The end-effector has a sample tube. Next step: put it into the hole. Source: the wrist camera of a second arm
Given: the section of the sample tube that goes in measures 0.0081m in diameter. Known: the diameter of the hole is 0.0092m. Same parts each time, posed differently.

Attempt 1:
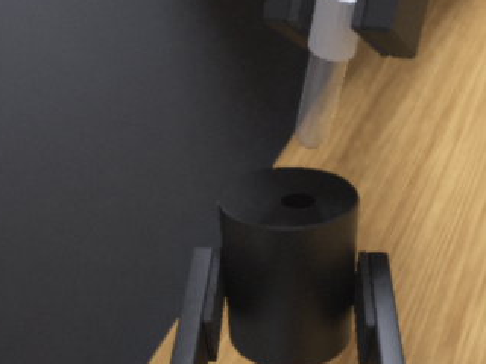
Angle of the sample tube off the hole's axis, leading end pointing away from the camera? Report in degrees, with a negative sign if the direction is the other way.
18
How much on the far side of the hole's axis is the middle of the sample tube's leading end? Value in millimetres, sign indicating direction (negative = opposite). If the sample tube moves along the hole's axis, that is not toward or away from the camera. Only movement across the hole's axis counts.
-1.3
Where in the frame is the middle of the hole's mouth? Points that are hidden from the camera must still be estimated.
[298, 200]
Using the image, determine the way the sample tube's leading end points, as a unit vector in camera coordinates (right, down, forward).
[-0.16, 0.67, 0.73]

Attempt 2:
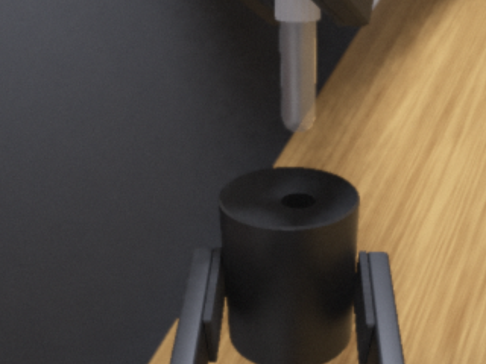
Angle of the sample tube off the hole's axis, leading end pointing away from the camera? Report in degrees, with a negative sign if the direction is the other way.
0
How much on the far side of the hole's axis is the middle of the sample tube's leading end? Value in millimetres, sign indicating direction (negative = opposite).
0.1
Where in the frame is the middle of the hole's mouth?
[298, 200]
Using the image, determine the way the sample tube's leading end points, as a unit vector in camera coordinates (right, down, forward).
[0.01, 0.88, 0.48]

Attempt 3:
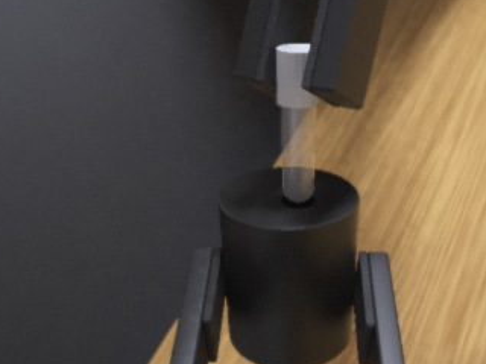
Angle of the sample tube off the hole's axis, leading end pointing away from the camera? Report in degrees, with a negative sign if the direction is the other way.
0
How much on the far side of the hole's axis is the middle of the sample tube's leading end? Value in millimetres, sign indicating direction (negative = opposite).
0.0
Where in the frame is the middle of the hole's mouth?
[298, 200]
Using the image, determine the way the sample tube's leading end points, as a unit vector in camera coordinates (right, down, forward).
[0.01, 0.88, 0.48]

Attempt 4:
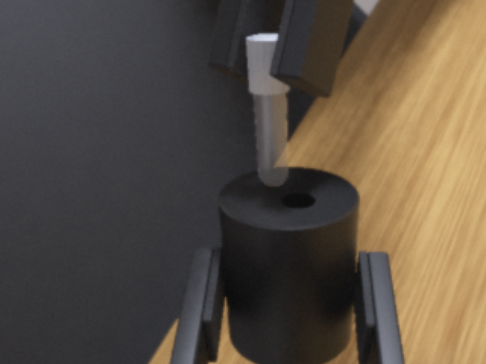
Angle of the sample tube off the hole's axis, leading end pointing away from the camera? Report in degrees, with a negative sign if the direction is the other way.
-1
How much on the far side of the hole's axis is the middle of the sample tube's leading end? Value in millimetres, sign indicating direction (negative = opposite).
7.5
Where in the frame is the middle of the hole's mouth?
[298, 200]
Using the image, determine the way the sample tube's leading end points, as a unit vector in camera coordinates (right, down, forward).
[0.03, 0.88, 0.47]

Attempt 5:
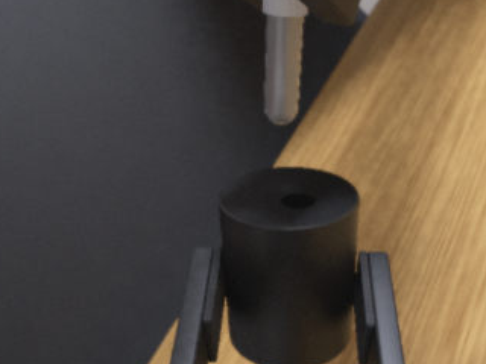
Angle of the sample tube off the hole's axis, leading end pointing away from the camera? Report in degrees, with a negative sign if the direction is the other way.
2
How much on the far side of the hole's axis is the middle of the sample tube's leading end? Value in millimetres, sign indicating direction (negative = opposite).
3.2
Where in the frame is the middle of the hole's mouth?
[298, 200]
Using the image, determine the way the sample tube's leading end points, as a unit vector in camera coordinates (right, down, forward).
[-0.05, 0.85, 0.52]
